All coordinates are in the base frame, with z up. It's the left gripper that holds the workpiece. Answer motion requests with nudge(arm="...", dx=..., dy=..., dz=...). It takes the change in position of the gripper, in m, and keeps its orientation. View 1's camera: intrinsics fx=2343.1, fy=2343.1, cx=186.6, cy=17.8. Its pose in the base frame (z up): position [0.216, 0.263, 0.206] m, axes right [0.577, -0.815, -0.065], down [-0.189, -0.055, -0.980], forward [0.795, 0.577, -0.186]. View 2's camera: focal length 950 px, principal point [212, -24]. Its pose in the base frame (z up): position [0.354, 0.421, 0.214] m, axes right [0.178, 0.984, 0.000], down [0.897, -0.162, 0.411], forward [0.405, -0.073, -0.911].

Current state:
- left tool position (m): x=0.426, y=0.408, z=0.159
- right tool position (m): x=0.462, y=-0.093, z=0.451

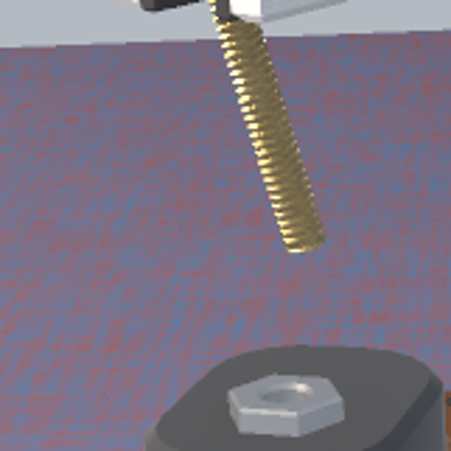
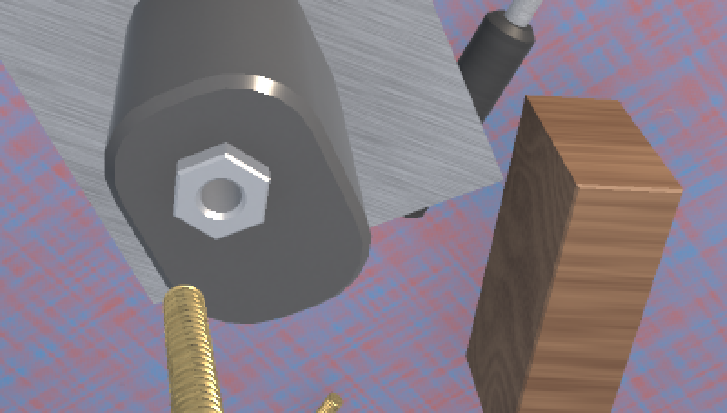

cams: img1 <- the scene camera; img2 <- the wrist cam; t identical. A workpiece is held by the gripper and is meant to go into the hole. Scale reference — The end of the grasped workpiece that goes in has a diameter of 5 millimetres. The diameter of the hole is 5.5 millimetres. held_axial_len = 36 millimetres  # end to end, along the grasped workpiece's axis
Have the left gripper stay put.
nudge(arm="left", dx=0.000, dy=0.000, dz=0.000)

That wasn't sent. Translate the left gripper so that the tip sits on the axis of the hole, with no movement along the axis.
nudge(arm="left", dx=0.000, dy=0.004, dz=0.000)
